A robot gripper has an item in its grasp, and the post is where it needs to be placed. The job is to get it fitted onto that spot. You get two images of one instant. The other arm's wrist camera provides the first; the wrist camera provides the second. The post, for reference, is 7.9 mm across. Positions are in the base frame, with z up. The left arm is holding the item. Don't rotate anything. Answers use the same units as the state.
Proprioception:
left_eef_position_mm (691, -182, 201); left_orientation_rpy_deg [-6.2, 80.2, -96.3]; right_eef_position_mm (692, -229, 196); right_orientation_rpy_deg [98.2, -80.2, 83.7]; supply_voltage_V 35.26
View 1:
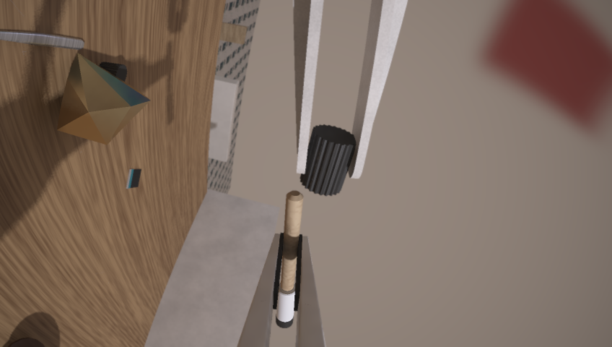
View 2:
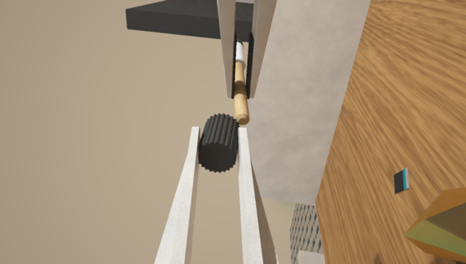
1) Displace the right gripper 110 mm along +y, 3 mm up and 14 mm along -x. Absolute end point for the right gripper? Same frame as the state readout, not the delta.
(678, -119, 199)
